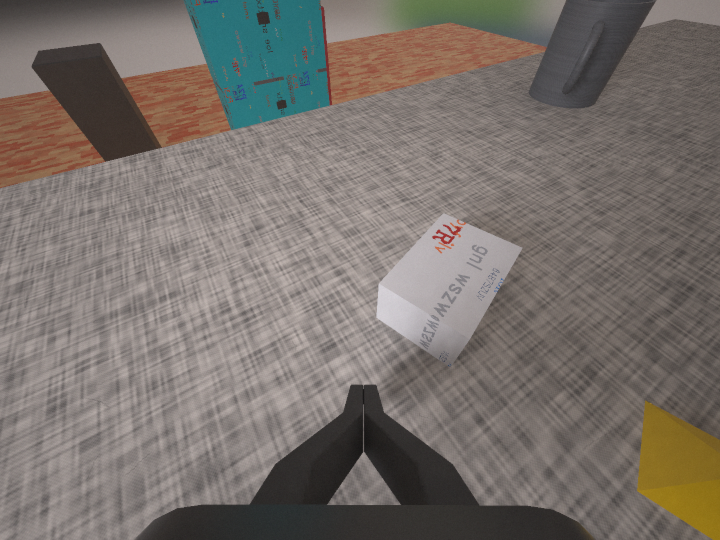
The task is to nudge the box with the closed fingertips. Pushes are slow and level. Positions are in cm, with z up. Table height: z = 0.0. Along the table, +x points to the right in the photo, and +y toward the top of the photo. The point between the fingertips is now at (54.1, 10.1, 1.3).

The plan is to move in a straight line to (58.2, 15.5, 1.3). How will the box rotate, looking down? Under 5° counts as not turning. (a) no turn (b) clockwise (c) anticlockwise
a

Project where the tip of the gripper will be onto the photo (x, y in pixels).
(432, 304)

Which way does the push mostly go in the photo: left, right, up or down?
up

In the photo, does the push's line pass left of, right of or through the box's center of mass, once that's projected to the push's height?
Through it
